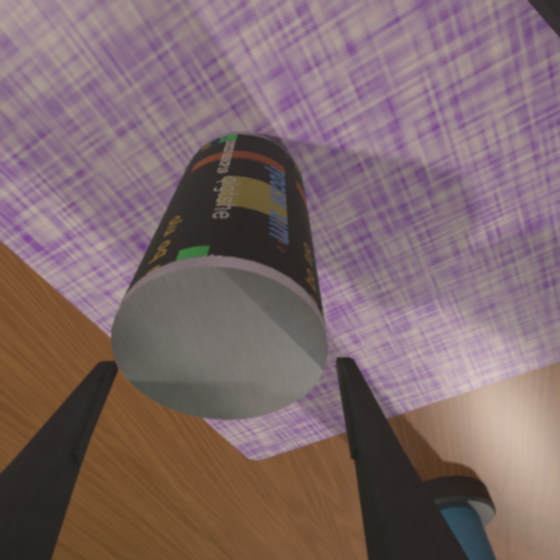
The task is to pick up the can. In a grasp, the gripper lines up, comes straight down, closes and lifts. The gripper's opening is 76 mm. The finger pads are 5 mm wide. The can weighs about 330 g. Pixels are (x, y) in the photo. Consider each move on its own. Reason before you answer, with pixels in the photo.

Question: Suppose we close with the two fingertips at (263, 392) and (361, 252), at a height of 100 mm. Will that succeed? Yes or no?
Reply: Way in: clear.
The fingers overlap it by 22 mm from their tips.
They meet a corner or a slope.
That's too steep for friction to hold.
Answer: No

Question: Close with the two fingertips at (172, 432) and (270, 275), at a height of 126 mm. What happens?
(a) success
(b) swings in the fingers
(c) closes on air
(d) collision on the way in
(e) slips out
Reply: Way in: clear.
Between the pads: nothing. They close 4 mm short of it.
Answer: c

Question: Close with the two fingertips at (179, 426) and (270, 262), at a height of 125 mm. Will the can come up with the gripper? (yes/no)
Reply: Way in: clear.
Between the pads: nothing. They close 3 mm short of it.
Answer: no

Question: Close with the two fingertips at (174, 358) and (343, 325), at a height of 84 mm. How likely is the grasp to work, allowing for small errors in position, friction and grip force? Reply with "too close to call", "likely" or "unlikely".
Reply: Way in: clear.
The fingers overlap it by 38 mm from their tips.
They meet a corner or a slope.
That's too steep for friction to hold.
Answer: unlikely

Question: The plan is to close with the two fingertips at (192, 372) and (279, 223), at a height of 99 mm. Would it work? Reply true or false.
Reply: Way in: clear.
The fingers overlap it by 23 mm from their tips.
Width at the pads: 65 mm
Once gripped, the pads press on it head-on.
Weight: about 330 g
Center of mass: (236, 250), 1 mm horizontally from the middle of where it's gripped
The pads can hold that.
Answer: true

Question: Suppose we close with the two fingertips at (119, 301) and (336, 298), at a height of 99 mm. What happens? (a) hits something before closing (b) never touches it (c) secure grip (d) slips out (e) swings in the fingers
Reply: Way in: clear.
The fingers overlap it by 23 mm from their tips.
Width at the pads: 65 mm
Once gripped, the pads press on it about 5° from head-on.
Weight: about 330 g
Center of mass: (236, 250), 4 mm horizontally from the middle of where it's gripped
The pads can hold that.
Answer: c
